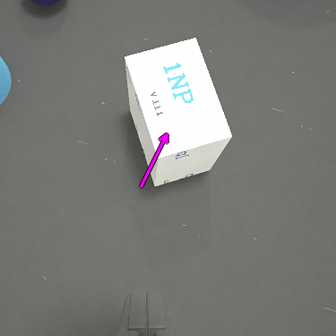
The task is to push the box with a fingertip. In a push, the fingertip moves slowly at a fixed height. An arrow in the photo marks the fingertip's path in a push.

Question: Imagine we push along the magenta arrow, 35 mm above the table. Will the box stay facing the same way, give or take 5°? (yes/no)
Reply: no
